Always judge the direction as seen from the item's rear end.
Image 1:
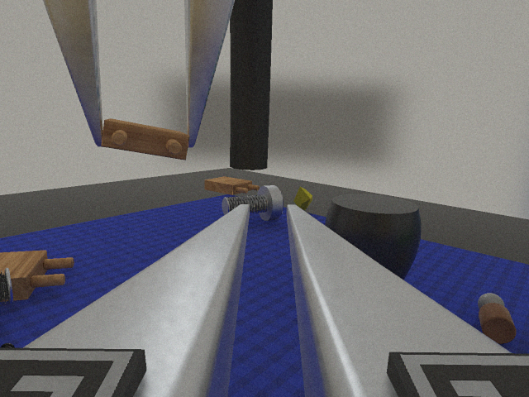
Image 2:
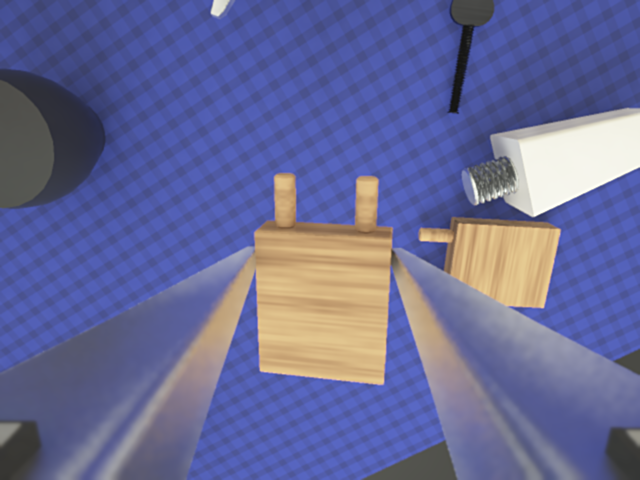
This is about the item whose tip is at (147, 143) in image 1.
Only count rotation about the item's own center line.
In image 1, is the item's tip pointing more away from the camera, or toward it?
Toward
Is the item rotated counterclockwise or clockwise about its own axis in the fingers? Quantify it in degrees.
Counterclockwise, 9 degrees
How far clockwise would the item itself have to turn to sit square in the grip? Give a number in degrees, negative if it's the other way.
9
